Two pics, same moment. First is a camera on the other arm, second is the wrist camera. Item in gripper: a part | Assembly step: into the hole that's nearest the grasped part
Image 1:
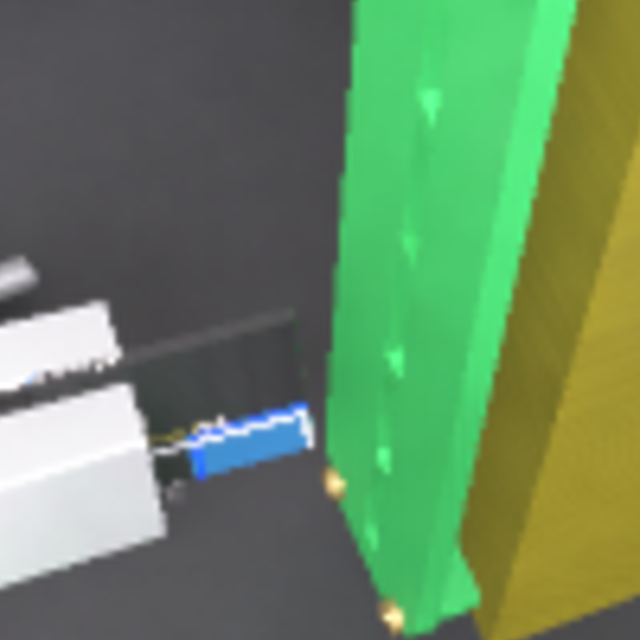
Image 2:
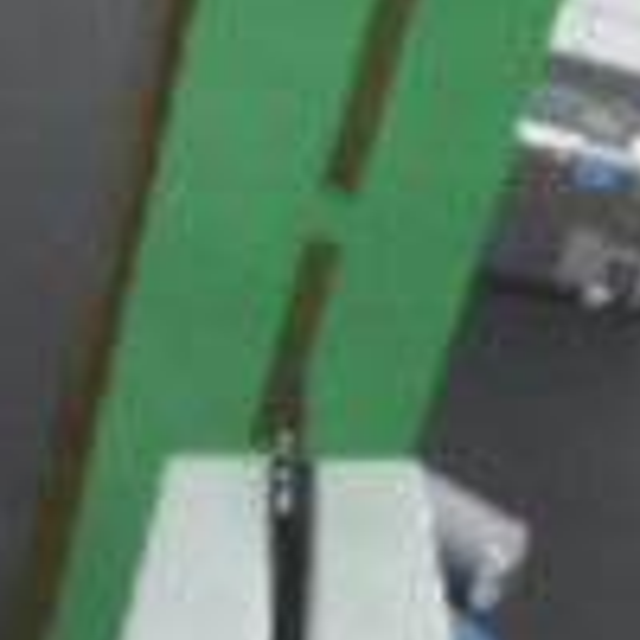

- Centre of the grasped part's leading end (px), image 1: (302, 378)
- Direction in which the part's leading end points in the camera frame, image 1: [0.96, -0.26, 0.05]
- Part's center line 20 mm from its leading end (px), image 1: (141, 422)

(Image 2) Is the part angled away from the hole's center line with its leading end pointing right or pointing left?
Right

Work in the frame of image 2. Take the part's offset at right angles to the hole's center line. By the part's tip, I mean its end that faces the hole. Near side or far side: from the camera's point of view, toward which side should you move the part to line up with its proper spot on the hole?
Near side
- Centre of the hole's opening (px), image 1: (399, 320)
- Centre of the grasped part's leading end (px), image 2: (297, 449)
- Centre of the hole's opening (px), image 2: (291, 351)
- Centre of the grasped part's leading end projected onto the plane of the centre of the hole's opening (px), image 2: (287, 394)
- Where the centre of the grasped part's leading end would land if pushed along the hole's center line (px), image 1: (399, 344)

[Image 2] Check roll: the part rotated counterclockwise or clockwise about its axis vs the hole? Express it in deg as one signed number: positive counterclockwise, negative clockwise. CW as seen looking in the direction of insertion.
15.4

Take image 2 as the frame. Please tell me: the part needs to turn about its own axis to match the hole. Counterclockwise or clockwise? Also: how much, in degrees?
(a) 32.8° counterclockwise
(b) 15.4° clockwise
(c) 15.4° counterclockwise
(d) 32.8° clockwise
b
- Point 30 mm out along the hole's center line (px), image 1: (162, 404)
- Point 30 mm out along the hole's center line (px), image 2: (319, 492)

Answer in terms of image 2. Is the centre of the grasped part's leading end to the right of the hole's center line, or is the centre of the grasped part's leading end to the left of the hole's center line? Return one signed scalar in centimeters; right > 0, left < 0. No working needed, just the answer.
-0.1
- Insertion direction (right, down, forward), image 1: [0.93, -0.33, 0.12]
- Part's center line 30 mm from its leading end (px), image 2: (291, 613)
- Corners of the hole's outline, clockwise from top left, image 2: (306, 234), (343, 243), (278, 460), (243, 453)
